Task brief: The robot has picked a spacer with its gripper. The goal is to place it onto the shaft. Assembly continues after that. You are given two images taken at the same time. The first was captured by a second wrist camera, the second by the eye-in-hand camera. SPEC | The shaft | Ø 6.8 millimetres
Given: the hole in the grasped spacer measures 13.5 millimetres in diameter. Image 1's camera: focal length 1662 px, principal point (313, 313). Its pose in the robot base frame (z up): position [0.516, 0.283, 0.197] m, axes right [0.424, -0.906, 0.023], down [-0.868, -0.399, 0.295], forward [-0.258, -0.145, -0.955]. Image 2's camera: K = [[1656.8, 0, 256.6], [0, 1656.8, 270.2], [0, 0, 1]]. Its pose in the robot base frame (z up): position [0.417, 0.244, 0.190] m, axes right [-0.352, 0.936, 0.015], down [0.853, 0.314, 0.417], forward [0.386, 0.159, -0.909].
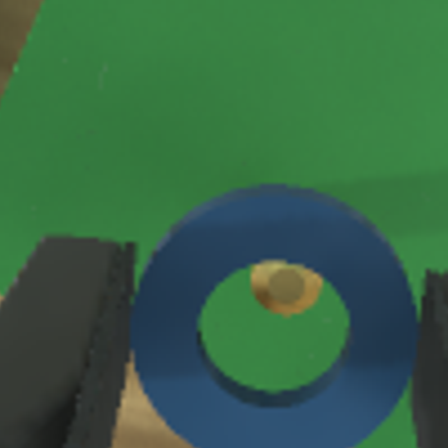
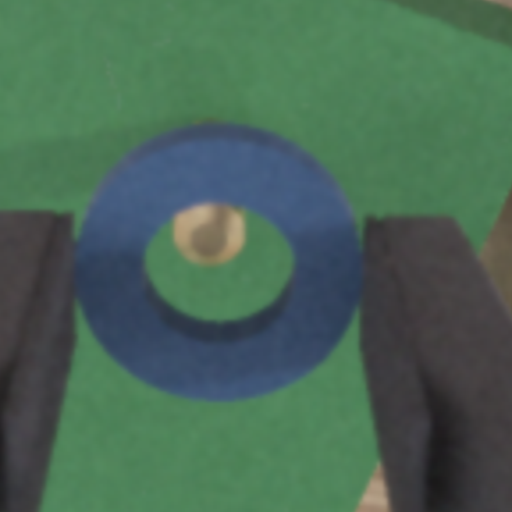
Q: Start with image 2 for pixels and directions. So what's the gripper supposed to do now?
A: It's lined up and straight, so slide it straight on.
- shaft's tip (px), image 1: (286, 285)
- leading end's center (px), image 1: (274, 320)
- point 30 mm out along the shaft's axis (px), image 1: (289, 394)
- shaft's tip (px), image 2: (208, 239)
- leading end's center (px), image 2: (219, 254)
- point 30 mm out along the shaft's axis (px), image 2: (204, 394)
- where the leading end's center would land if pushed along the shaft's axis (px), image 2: (219, 225)
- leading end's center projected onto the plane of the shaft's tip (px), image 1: (274, 299)
